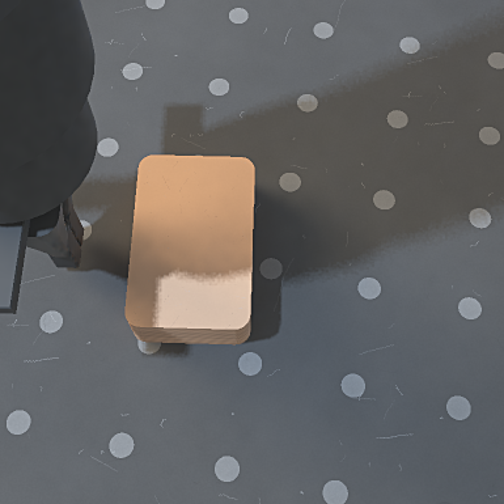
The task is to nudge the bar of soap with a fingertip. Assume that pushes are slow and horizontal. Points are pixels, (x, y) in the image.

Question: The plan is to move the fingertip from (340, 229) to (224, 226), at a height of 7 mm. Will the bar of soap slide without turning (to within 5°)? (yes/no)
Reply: no
